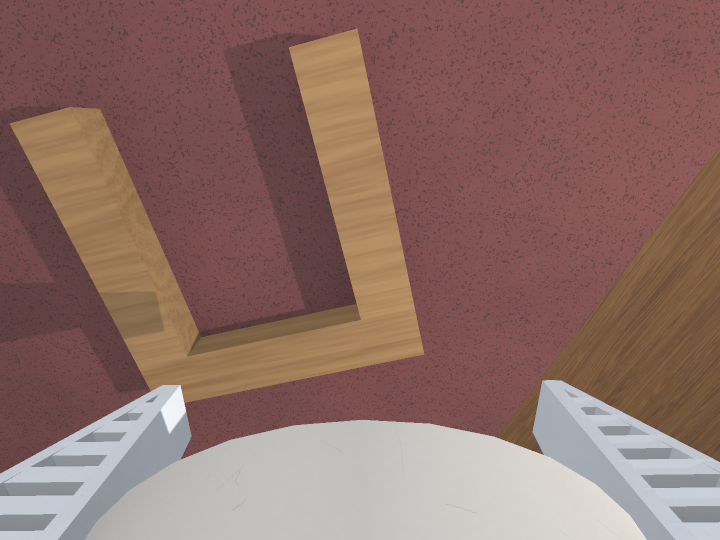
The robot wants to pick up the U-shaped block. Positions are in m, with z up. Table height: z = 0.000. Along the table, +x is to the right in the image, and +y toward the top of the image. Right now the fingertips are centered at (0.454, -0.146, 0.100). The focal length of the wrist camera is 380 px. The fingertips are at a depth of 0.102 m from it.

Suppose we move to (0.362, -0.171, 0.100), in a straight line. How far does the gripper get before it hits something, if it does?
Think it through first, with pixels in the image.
Path of the gripper's tip: (361, 409) to (42, 478)
Height above the table: 0.100 m to 0.100 m
Nothing is in the way.
Answer: All the way

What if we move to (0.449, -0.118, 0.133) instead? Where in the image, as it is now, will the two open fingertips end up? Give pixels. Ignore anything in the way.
(33, 416) and (623, 409)

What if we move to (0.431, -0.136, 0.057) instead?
(166, 305) and (426, 302)

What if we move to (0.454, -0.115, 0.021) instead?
(251, 225) and (468, 222)

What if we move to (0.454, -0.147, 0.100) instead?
(186, 413) and (536, 409)
